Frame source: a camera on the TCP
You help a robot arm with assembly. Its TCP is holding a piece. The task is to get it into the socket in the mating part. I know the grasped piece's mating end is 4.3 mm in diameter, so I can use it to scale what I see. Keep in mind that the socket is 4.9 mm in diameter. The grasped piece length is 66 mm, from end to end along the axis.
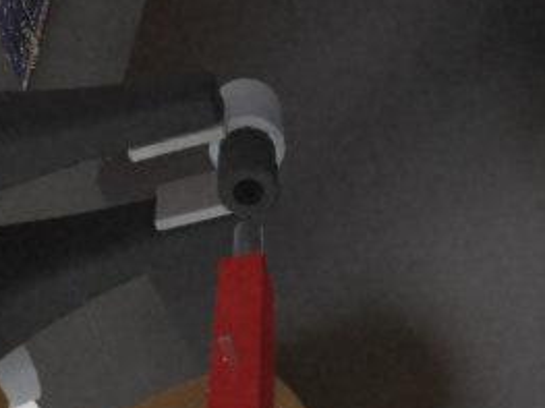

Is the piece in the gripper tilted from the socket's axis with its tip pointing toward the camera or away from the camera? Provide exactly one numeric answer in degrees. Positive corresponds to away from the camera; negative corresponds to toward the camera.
3
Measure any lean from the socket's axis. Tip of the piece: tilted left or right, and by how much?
Right by 2°
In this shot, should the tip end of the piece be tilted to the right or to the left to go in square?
It should be tilted to the left.
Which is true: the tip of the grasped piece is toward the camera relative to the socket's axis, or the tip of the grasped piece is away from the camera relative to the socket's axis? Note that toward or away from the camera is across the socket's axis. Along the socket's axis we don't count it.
Away
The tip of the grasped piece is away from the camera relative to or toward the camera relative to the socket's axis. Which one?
Away
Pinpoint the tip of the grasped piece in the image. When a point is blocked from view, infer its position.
(248, 231)
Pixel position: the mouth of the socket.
(248, 192)
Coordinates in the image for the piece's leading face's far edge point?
(249, 243)
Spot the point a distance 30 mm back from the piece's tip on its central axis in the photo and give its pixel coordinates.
(243, 364)
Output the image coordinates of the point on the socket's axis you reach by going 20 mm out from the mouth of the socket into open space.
(250, 272)
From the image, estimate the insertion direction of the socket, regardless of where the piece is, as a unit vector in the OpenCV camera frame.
[0.00, -0.63, 0.78]
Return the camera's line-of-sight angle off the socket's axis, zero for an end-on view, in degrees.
32°
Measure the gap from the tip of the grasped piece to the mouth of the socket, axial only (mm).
6.6 mm
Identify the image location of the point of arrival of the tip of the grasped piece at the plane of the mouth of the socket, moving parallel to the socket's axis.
(248, 207)
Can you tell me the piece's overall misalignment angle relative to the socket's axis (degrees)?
4°
